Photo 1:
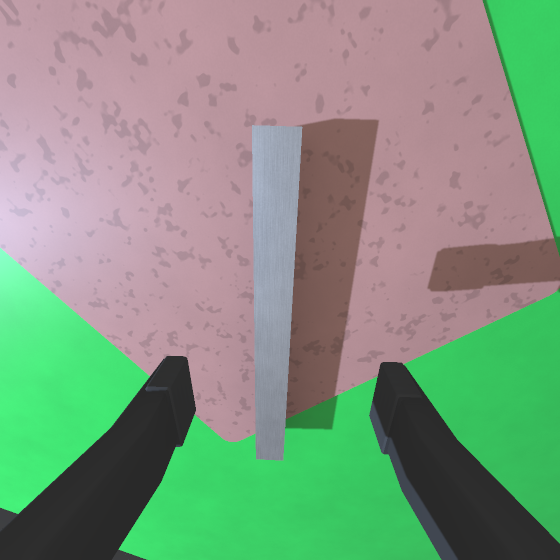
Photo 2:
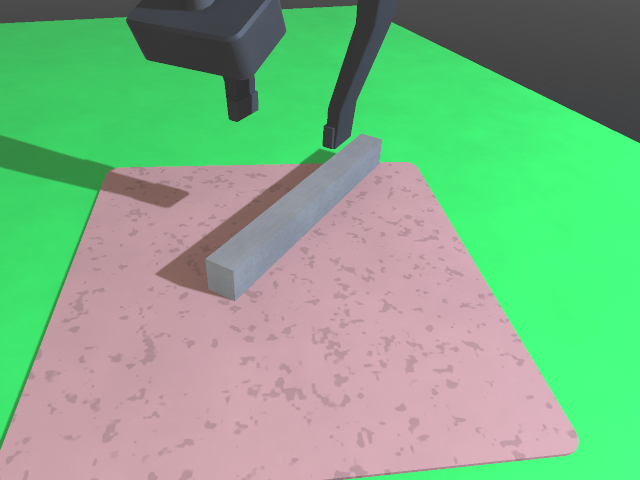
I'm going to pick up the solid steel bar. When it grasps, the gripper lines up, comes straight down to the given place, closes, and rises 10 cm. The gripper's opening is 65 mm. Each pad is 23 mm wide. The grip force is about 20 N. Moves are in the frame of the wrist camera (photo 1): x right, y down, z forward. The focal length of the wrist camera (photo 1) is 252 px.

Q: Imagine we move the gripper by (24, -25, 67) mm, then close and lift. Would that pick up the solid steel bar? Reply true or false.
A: false
